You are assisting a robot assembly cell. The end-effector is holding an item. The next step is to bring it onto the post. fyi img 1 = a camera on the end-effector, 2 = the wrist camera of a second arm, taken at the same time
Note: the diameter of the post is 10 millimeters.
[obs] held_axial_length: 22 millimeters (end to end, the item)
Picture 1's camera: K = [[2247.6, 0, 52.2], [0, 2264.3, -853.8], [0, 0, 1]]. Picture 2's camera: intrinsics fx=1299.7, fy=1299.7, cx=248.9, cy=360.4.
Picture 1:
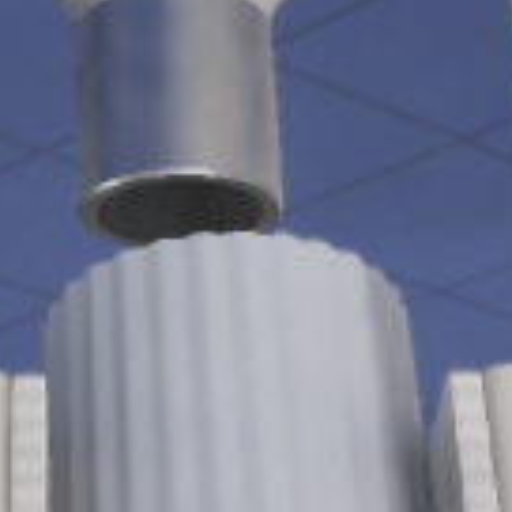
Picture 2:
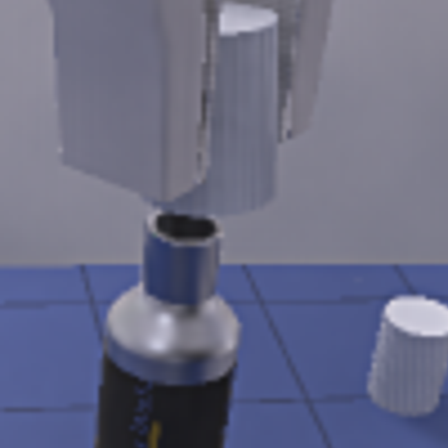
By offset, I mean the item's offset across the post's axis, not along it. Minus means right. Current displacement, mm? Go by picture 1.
-1.9 mm

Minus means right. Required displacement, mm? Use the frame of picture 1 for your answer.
1.9 mm

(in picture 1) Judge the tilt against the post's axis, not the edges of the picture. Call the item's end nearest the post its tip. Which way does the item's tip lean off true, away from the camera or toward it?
Away

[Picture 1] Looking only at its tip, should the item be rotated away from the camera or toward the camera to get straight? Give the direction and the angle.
Toward the camera, 9°

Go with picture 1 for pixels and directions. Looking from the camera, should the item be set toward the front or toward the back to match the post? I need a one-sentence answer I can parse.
It should be set toward the front.
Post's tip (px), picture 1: (180, 213)
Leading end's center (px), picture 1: (225, 329)
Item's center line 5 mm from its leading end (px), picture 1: (233, 440)
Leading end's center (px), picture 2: (208, 192)
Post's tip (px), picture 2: (185, 225)
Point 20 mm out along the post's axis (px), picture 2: (202, 78)
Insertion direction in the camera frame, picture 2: [-0.13, 0.83, 0.54]
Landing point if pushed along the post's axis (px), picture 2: (204, 225)
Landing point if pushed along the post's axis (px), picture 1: (219, 226)

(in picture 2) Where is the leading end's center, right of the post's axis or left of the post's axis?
Right

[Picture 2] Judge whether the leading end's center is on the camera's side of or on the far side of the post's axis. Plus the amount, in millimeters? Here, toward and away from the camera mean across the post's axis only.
Far side, 0.8 mm

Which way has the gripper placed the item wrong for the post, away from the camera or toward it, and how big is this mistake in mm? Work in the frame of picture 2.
Away from the camera, 0.8 mm.
